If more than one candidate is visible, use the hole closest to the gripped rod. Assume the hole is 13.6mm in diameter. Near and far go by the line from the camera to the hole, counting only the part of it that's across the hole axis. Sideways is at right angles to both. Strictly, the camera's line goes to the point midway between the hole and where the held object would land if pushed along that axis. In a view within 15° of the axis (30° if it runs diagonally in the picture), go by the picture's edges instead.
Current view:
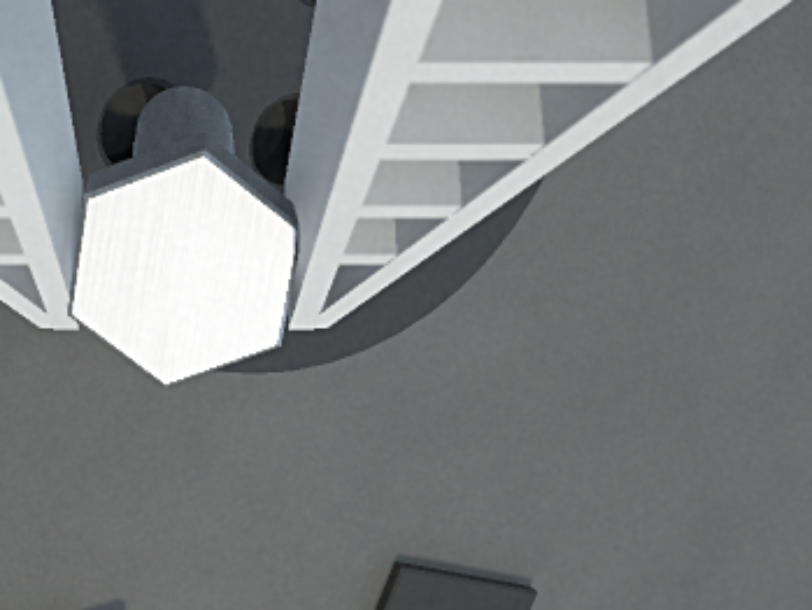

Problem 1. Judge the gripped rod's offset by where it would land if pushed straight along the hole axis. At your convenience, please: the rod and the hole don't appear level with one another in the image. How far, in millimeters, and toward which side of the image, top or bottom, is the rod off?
Toward the top, 1.9 mm
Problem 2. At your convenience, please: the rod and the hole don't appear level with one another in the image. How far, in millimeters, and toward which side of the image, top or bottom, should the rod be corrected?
Toward the bottom, 1.9 mm
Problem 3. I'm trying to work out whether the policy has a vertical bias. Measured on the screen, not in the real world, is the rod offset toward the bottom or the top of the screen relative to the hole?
Top
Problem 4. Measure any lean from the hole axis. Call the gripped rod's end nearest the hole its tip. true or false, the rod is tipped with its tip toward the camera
false
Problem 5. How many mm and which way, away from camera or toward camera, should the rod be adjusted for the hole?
0.8 mm away from the camera.
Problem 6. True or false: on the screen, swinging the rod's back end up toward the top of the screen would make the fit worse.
False
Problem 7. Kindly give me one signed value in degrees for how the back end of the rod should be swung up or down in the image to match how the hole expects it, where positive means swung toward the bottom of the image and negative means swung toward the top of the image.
-12°
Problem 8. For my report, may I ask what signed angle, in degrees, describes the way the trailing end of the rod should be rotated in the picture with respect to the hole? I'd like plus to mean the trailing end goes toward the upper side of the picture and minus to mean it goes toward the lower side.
+12°
